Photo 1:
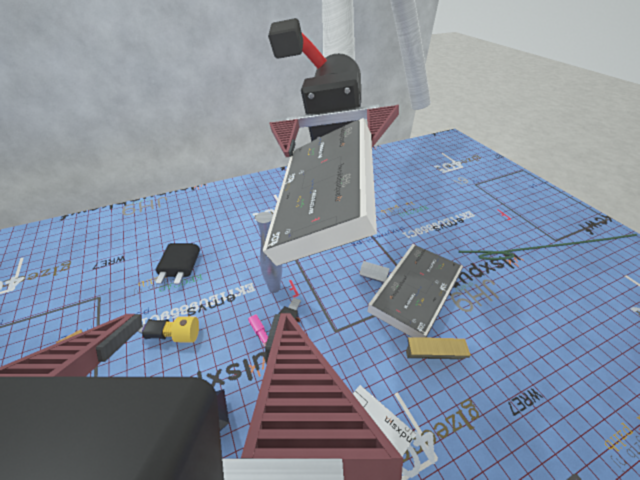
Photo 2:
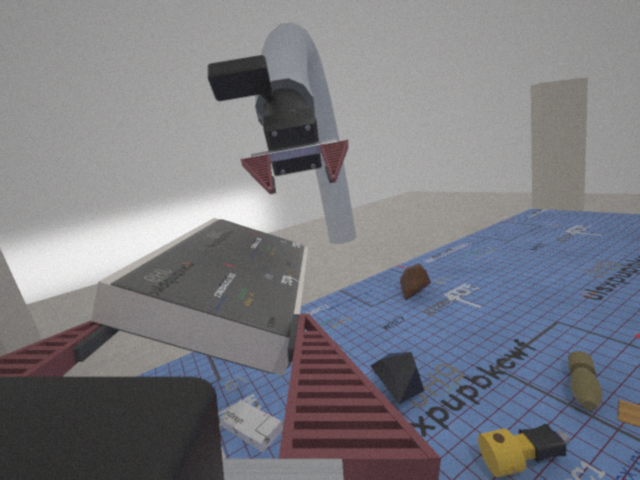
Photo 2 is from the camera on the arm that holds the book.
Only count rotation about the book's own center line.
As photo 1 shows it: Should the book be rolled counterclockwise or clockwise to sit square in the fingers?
clockwise
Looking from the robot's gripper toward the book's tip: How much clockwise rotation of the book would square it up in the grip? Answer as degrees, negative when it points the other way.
-19
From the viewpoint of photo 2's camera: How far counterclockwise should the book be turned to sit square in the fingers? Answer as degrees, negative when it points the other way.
19
